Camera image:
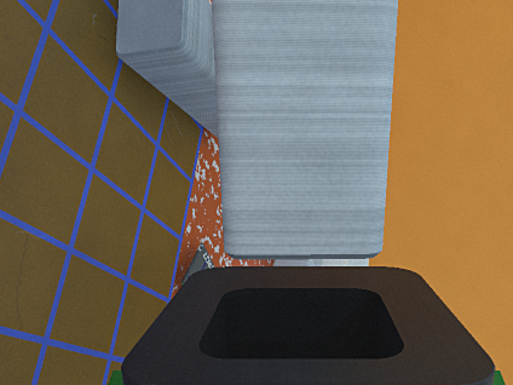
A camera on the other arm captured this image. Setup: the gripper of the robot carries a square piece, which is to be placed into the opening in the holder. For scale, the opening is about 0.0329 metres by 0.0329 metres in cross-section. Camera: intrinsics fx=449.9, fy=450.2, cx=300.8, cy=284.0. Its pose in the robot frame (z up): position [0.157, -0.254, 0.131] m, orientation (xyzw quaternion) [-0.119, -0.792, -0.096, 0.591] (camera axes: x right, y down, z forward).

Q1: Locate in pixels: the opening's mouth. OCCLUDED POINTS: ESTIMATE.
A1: (301, 316)

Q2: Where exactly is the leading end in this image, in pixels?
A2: (300, 242)

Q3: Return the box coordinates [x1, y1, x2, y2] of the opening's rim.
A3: [191, 288, 411, 359]

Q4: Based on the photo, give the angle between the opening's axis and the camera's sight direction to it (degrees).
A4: 68°

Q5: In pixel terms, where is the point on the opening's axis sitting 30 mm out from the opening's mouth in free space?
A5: (301, 146)

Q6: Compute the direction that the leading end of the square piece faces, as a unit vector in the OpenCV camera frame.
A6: [-0.01, 0.95, 0.32]

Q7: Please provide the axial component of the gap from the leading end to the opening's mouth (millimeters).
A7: 10.7 mm

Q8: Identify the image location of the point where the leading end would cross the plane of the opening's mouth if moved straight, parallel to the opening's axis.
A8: (300, 291)

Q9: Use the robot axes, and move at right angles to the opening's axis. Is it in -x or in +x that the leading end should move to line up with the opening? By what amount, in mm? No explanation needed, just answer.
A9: +x, 13.4 mm

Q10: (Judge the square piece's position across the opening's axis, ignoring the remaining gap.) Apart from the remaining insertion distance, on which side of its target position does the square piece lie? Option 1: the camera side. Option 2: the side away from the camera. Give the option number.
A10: 2

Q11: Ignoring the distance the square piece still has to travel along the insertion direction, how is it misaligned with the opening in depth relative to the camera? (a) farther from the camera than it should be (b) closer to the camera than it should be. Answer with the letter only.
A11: a

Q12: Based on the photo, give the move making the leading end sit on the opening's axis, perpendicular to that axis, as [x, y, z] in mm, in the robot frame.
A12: [13.4, 0.3, 4.0]

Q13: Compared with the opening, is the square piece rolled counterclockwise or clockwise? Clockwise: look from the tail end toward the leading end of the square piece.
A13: Counterclockwise

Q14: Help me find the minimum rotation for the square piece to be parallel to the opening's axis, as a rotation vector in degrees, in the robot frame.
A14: [0, 0, 0]

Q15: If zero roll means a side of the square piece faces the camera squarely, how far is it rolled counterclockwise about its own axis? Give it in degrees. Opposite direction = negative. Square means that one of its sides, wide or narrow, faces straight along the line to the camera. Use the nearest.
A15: +3

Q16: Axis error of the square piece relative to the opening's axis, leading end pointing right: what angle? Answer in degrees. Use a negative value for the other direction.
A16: 0

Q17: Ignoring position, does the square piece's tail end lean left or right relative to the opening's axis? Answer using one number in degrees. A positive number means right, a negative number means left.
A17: 0

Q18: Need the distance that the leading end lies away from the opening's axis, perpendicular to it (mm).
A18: 14.0 mm
